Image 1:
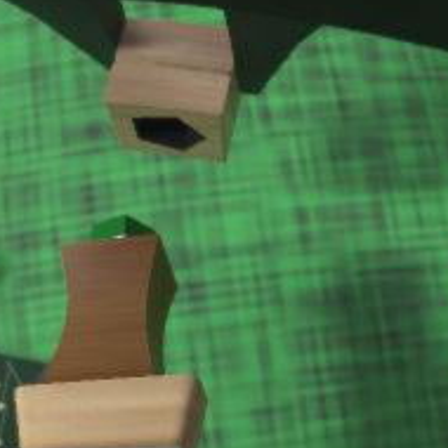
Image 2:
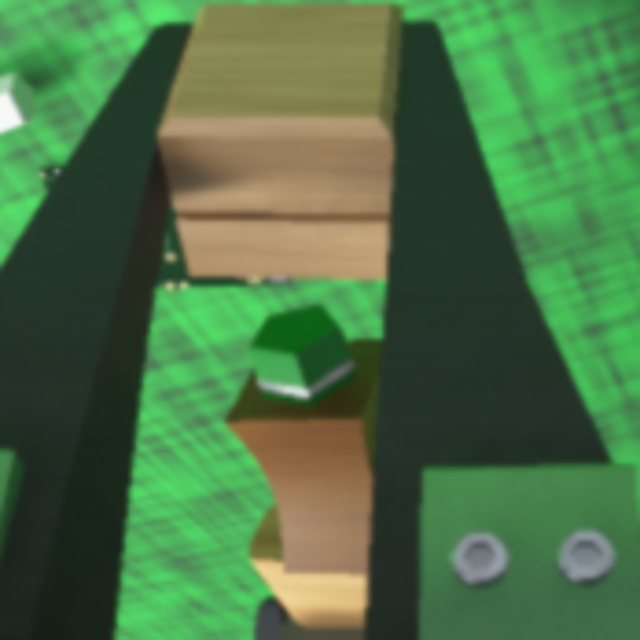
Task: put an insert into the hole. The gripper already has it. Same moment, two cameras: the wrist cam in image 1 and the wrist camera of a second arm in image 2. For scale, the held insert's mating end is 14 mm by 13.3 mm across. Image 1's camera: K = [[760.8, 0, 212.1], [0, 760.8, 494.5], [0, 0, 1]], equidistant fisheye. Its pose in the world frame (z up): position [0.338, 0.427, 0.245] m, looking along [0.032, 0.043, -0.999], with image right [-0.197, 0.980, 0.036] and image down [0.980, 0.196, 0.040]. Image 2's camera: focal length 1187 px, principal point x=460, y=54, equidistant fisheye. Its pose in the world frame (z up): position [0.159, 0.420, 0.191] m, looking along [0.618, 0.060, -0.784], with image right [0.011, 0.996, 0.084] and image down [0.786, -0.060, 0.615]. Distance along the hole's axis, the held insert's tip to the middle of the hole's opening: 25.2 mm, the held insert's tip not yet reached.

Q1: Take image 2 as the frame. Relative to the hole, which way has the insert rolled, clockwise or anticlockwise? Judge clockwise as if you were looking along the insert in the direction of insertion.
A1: anticlockwise

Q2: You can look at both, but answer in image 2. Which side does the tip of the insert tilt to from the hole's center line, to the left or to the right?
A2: left

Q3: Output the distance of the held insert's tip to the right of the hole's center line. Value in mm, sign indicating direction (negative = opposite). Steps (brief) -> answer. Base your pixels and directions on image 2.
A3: Tip at x=294, y=328, hole at x=305, y=208
Gap along the axis ≈ 25.2 mm
Pushed straight in, it lands at x=272, y=201
Its miss has a component of 31.6 px to the left
Scale that way ≈ 7.8 px/mm
Offset = 31.6 / 7.8 = 4.1 mm
Final answer: -4.1

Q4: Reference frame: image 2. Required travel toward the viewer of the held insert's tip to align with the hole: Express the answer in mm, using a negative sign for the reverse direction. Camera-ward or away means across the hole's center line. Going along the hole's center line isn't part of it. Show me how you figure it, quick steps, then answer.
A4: Image 2: tip at x=294, y=328, hole at x=305, y=208
Image 1: tip at x=123, y=233, hole at x=167, y=133
Let g be the gap along the axis, d the offset away from image 2's camera, and s the offset to the right in image 2
s ≈ -4.0 mm
In image 2 it looks 16.9 mm out along the axis: 0.73 g - 0.69 d - 0.01 s = 16.9
In image 1 it looks 23.7 mm out along the axis: 0.9 g + 0.43 d = 23.7
Solving: g = 25.2 mm, d = 2.3 mm
Final answer: 2.3

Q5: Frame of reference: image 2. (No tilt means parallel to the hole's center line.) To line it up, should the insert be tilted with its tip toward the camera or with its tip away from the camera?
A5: Tilt it 19° with its tip toward the camera.

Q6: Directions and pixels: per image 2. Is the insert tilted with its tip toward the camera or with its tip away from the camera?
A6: It's tilted 19° with its tip away from the camera.
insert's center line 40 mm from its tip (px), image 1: x=111, y=398
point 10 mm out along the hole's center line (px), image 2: x=313, y=262
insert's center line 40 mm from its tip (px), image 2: x=362, y=533
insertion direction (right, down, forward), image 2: [-0.01, -0.80, -0.60]
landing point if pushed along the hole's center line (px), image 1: x=148, y=133

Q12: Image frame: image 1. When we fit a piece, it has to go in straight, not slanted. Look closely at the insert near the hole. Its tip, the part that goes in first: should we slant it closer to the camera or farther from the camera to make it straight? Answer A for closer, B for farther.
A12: A
